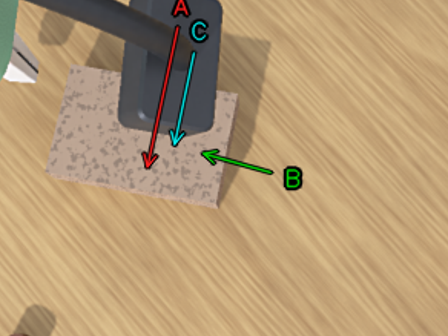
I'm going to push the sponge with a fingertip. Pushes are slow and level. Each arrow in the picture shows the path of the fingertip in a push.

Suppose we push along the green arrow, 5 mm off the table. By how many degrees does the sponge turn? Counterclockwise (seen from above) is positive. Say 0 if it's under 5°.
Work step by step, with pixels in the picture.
The push goes from (271, 172) to (203, 153).
In the picture, it goes mostly left.
The center of mass is at (145, 136).
The push's line passes through the center of mass.
Pushing left, through the center of mass, slides it with almost no turn.
Answer: 0
